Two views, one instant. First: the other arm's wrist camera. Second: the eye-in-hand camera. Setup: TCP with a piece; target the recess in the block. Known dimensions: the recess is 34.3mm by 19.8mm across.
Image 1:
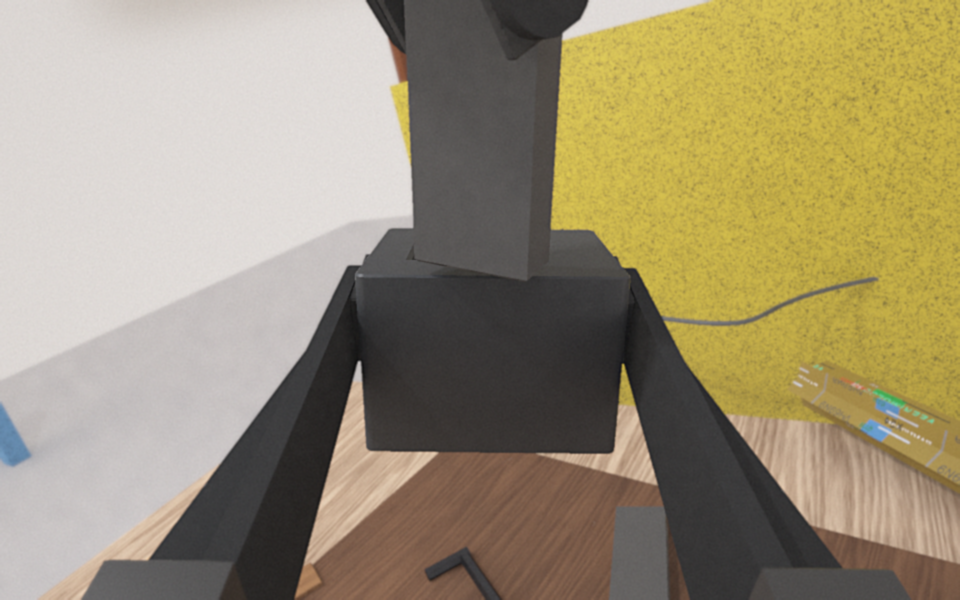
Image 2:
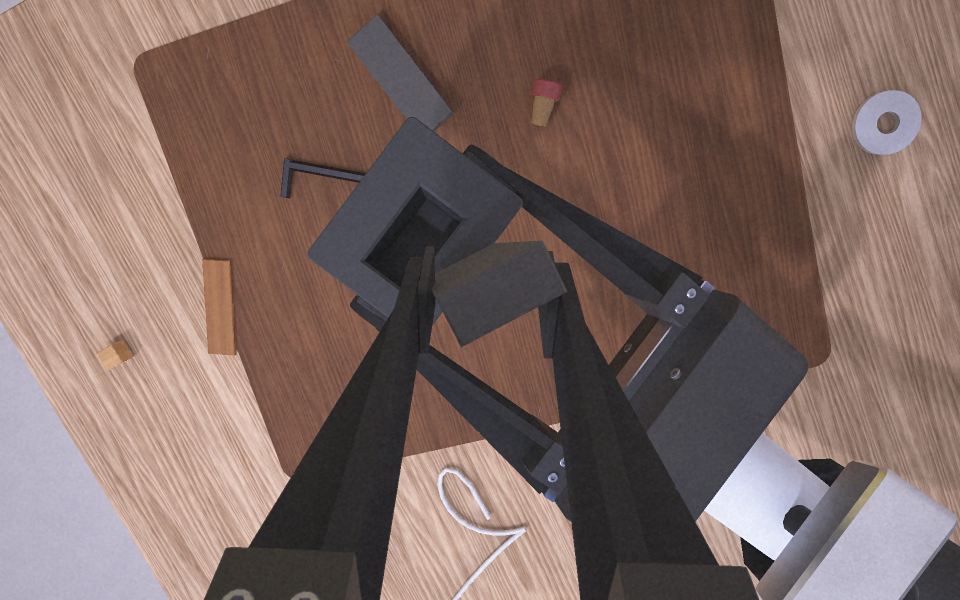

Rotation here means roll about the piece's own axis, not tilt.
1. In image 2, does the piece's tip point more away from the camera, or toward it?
Away

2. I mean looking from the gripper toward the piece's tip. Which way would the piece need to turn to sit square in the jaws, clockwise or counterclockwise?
Clockwise

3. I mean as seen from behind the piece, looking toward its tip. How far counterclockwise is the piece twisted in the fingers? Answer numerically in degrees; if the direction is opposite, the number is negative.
29

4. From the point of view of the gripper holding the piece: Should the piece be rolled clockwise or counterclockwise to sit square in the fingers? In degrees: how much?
29° clockwise
